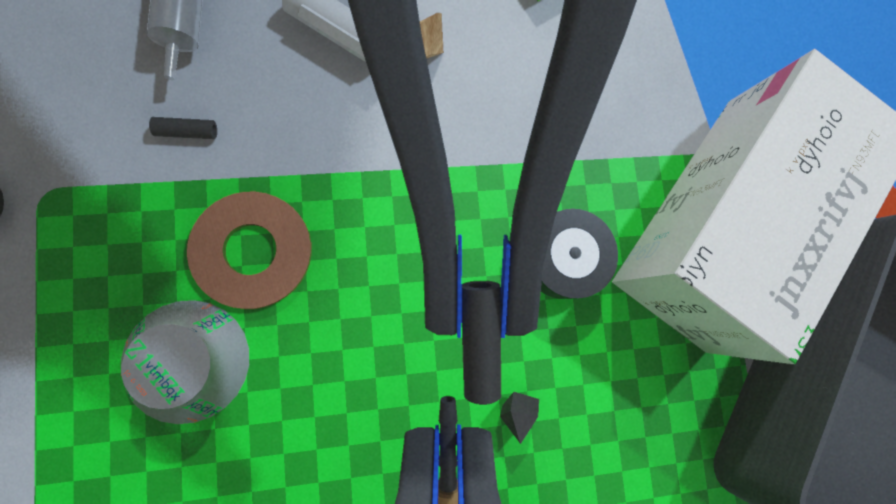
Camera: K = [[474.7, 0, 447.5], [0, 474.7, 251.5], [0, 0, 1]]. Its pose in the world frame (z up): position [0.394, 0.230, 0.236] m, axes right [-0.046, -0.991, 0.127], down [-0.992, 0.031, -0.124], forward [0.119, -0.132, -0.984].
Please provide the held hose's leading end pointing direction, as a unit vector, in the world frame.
[-0.95, -0.03, -0.30]
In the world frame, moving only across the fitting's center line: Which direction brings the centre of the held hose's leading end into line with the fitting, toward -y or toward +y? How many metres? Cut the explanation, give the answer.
+y, 0.008 m
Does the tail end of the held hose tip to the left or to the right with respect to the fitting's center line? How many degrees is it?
Left, 2°
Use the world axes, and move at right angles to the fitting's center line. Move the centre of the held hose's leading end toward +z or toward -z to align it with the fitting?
-z
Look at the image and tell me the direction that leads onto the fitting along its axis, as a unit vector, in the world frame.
[-0.94, 0.00, -0.34]
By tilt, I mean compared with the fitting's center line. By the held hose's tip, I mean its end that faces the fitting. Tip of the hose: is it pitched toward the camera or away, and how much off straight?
Toward, 2°
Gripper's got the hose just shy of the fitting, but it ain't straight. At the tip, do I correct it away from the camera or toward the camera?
Away
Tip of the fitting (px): [448, 399]
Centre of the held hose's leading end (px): [482, 396]
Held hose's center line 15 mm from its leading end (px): [481, 336]
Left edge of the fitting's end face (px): [440, 399]
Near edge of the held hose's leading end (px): [483, 405]
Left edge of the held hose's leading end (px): [463, 396]
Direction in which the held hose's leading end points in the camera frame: [0.03, 0.98, 0.19]
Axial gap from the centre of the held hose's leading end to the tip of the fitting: 0.001 m
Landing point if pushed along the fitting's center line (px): [482, 399]
